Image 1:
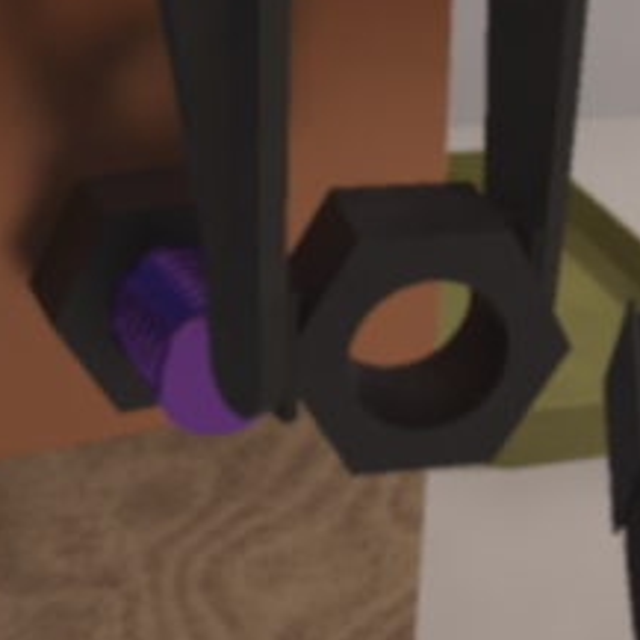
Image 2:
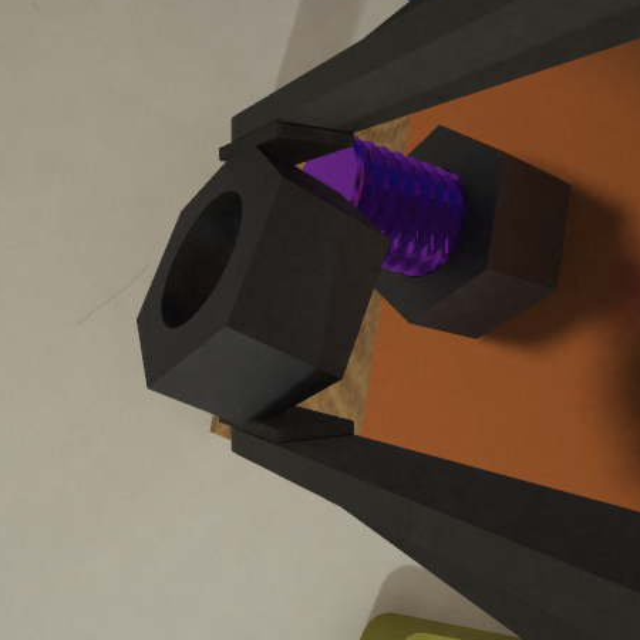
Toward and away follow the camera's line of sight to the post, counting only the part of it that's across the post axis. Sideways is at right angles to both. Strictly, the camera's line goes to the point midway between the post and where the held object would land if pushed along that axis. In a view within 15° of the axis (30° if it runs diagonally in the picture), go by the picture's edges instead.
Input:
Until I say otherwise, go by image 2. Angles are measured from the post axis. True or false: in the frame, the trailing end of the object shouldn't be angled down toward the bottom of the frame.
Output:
False
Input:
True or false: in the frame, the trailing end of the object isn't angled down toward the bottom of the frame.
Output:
True
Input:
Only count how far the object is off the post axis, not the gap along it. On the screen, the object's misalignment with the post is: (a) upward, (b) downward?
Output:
(b) downward
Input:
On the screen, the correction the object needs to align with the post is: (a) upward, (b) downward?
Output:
(a) upward
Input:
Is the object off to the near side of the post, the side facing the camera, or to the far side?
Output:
near
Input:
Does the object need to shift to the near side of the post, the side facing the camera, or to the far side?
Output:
far
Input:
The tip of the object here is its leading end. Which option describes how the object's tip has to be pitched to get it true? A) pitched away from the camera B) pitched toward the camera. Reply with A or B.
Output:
A
